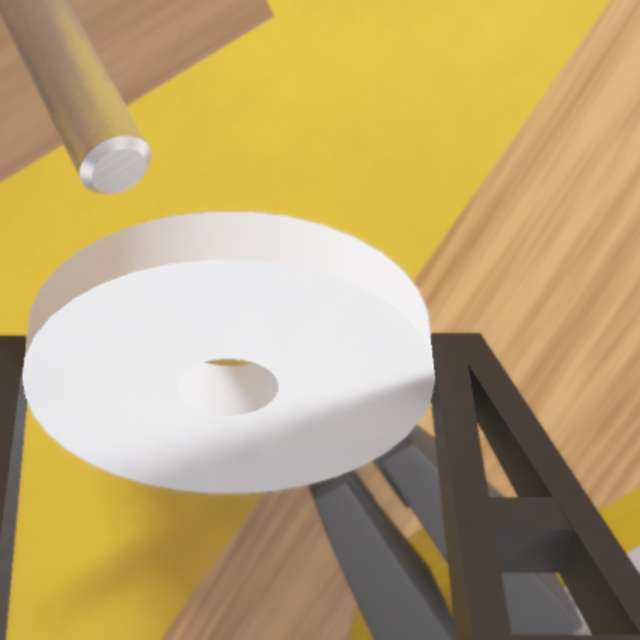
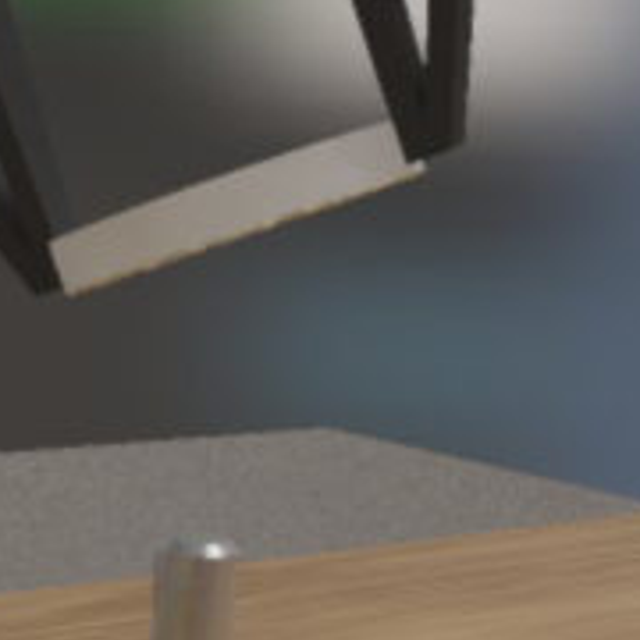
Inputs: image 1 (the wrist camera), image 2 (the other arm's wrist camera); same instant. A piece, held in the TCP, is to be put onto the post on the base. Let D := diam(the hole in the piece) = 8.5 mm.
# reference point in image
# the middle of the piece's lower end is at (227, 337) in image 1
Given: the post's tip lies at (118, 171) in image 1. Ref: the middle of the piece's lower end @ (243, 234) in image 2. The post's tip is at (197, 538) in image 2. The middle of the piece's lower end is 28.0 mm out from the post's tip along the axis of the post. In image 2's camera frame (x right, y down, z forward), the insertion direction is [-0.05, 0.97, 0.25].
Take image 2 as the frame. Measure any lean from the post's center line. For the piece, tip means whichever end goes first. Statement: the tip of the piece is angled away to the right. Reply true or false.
true
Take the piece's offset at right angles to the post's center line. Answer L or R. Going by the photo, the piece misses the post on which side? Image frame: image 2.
R
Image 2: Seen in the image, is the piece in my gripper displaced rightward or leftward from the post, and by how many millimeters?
Rightward, 2.1 mm
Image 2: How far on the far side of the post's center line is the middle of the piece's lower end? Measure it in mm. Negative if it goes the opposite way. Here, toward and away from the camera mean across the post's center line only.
+4.2
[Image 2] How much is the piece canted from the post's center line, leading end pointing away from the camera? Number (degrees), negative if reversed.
-4
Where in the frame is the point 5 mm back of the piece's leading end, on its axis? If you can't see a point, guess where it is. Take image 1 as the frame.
(228, 387)
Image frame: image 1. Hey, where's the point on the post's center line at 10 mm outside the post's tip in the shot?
(153, 237)
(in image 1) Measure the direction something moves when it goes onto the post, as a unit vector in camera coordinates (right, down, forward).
[-0.37, -0.59, 0.72]
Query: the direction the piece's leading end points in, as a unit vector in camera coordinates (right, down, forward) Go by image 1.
[0.01, -0.70, 0.72]
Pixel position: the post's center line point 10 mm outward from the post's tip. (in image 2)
(205, 433)
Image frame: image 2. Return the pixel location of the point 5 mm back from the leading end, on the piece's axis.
(226, 182)
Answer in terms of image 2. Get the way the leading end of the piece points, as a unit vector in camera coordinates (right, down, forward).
[0.32, 0.94, 0.13]
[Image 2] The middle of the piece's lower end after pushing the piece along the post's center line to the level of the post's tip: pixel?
(221, 530)
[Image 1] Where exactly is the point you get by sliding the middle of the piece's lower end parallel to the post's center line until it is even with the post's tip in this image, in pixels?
(119, 136)
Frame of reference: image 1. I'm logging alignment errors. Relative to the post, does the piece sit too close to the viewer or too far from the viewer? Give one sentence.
It sits too close to the viewer.
